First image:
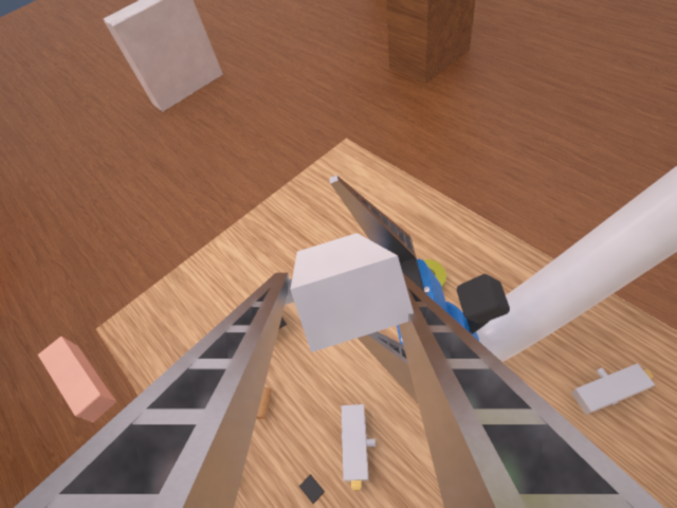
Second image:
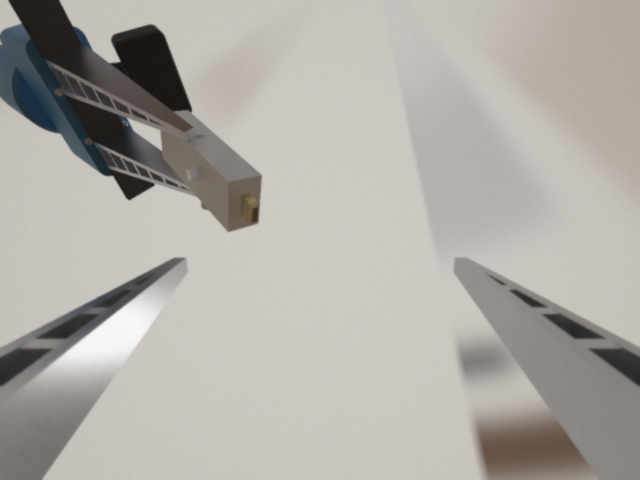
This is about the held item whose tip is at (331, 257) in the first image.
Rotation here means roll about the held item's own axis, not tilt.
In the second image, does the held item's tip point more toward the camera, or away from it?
toward
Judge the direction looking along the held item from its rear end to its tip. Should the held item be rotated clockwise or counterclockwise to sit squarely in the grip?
clockwise
